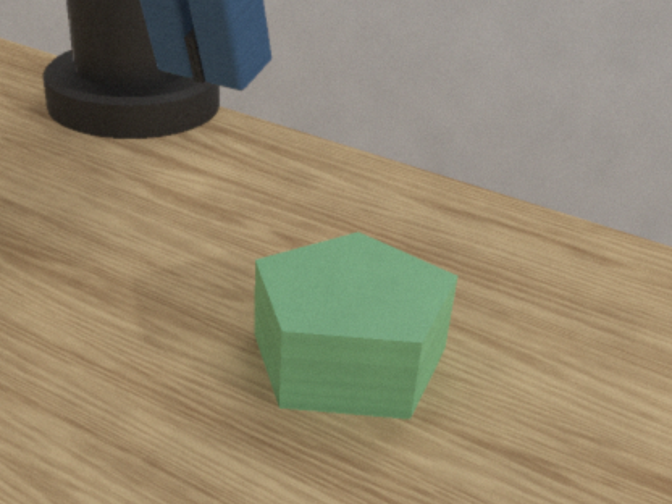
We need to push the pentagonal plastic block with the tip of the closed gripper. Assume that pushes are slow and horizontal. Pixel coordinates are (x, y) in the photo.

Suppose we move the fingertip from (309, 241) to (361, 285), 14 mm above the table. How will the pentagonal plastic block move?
It slides, and turns clockwise by about 25° (seen from above).
